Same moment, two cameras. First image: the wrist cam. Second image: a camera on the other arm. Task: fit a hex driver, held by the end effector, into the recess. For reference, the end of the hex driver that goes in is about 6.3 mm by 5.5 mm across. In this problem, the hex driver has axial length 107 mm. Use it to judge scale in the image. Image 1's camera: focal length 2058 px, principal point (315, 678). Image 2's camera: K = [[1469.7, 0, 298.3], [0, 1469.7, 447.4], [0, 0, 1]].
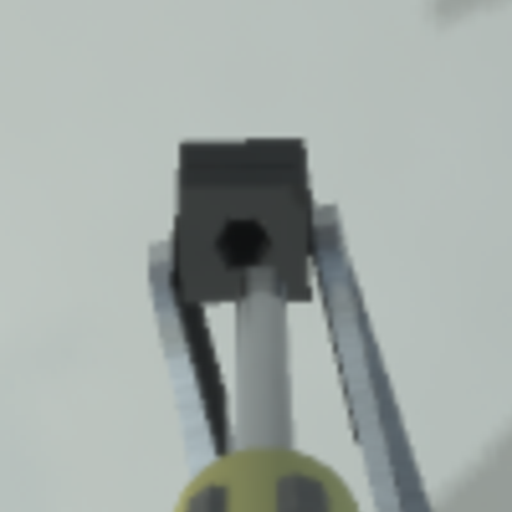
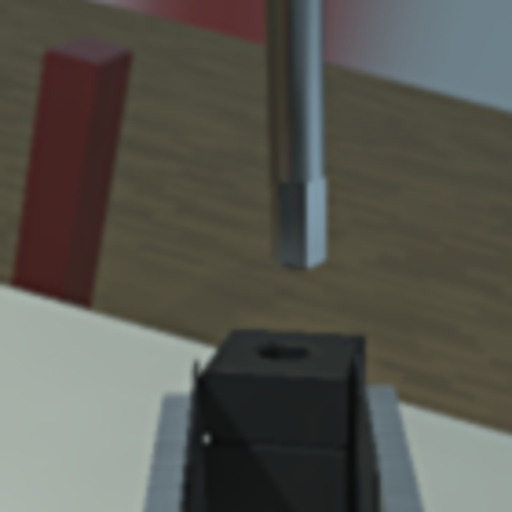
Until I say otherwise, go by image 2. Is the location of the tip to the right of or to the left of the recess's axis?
Right
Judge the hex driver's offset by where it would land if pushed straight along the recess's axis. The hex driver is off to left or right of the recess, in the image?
Right
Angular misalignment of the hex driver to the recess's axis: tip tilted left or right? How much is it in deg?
1° right
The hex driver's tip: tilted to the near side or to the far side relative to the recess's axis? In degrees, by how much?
3° to the far side
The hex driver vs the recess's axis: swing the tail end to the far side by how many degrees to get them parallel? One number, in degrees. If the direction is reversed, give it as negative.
3
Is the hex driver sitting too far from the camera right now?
No
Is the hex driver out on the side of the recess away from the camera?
No
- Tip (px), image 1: (260, 287)
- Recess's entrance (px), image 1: (244, 244)
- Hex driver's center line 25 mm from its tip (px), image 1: (262, 366)
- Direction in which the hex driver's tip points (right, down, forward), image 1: [-0.03, -0.52, 0.85]
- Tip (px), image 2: (298, 261)
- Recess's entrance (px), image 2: (286, 350)
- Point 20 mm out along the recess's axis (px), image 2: (284, 182)
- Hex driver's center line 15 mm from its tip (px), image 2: (296, 130)
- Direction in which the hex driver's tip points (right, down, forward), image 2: [0.02, 0.90, 0.43]
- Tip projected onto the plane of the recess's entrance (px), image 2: (298, 356)
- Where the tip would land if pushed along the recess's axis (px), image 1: (260, 260)
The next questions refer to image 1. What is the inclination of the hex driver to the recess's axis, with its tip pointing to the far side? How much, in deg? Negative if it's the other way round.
-3
